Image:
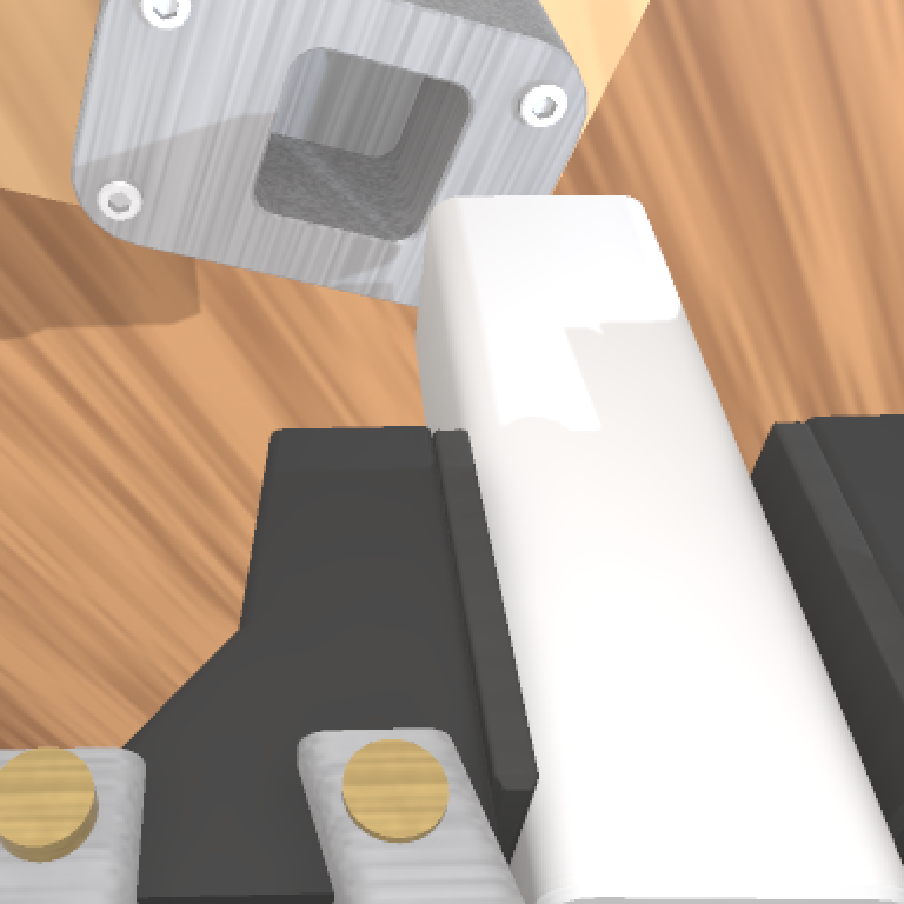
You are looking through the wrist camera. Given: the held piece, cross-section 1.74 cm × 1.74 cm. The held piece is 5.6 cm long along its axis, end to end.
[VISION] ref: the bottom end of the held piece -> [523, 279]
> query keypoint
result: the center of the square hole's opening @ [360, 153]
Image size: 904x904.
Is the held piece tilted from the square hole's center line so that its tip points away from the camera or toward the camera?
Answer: Toward
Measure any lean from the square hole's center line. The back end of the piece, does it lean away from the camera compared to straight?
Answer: Yes
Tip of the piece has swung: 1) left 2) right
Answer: 2
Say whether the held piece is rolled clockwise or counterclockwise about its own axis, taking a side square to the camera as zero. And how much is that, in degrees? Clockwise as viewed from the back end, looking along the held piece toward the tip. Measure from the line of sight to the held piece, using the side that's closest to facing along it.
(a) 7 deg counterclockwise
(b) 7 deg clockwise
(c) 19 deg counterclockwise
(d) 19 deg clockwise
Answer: d
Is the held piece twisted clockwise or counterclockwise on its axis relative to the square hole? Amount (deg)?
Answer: Counterclockwise, 17 deg
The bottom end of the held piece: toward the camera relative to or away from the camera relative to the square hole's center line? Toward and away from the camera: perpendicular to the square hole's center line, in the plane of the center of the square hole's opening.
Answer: Away
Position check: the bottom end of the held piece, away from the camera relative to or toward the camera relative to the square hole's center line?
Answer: Away
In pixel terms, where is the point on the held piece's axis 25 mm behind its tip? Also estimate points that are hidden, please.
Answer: [577, 501]
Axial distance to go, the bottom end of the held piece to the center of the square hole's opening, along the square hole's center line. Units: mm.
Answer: 22 mm
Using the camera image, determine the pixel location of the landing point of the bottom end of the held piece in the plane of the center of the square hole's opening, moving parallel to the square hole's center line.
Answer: [476, 153]
